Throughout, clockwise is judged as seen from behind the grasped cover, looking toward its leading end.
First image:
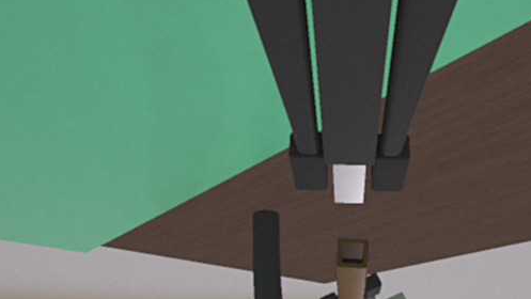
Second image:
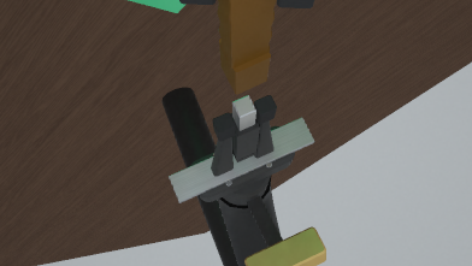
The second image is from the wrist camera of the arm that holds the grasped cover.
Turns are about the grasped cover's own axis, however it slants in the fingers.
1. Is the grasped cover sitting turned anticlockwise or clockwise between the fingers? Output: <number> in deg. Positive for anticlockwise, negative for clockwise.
28
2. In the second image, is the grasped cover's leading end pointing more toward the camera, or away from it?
away
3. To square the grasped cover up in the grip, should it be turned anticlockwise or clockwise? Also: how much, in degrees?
clockwise, 28 degrees
